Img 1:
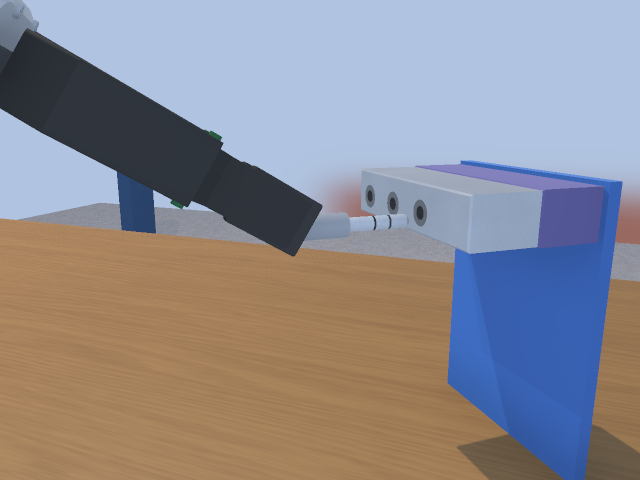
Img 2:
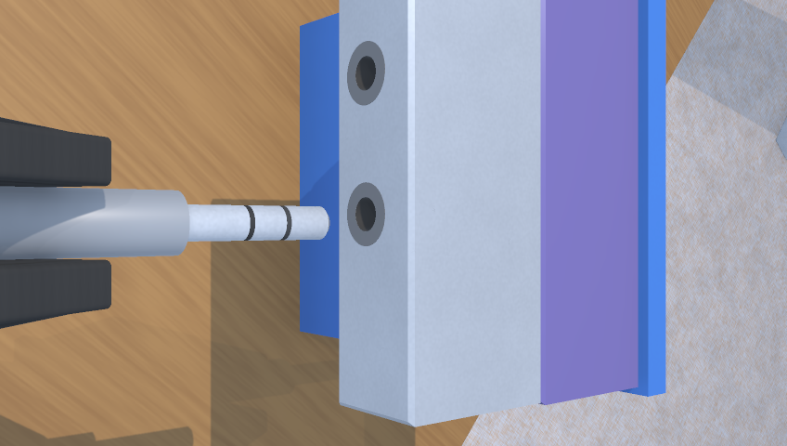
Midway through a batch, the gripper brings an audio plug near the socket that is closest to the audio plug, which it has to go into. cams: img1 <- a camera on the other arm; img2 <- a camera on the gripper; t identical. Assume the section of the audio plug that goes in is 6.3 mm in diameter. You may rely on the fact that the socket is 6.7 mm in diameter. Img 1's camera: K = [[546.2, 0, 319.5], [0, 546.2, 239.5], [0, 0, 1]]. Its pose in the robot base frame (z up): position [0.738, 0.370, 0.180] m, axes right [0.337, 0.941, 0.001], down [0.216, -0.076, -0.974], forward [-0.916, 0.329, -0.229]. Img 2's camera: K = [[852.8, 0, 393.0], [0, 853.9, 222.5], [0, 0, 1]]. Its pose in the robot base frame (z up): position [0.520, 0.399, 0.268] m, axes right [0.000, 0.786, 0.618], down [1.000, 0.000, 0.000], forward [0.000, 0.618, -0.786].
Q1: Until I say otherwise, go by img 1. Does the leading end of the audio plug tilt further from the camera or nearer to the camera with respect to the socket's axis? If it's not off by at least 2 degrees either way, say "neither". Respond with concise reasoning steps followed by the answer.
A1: Leading end at (406, 220)
30 mm back along its center line: (345, 224)
If it were straight, that would be at (345, 224)
The difference has a component of 0.0 px further from the camera
At about 0.85 px/mm, that's 0.0 / 0.85 = 0.0 mm
Its rear end leans asin(0.0 / 30) = 0° that way
Final answer: neither

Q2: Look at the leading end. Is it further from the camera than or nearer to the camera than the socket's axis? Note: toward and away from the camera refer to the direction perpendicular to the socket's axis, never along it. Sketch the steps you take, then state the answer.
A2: Img 1: leading end at (406, 220), socket at (420, 213)
Img 2: leading end at (323, 223), socket at (365, 214)
Let g be the gap along the axis, d the offset away from img 1's camera, and s the offset downward in img 1
s ≈ 3.0 mm
In img 1 it looks 6.4 mm out along the axis: 0.87 g + 0.5 d = 6.4
In img 2 it looks 1.7 mm across the axis (down is positive): -0.97 d + 0.22 s = 1.7
Solving: g = 8.0 mm, d = -1.1 mm
Final answer: nearer

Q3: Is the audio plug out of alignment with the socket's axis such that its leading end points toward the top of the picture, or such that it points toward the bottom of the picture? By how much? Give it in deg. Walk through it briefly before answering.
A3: Leading end at (406, 220)
30 mm back along its center line: (345, 224)
If it were straight, that would be at (345, 224)
The difference has a component of 0.0 px toward the bottom of the picture
At about 2.27 px/mm, that's 0.0 / 2.27 = 0.0 mm
Its rear end leans asin(0.0 / 30) = 0° that way
Final answer: 0 degrees
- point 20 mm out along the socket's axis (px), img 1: (381, 215)
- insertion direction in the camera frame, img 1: [0.94, -0.08, 0.33]
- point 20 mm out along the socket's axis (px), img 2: (276, 213)
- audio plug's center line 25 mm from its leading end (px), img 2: (203, 223)
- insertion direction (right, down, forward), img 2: [0.79, 0.00, 0.62]
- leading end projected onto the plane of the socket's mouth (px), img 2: (357, 223)
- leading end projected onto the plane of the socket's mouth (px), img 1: (421, 219)
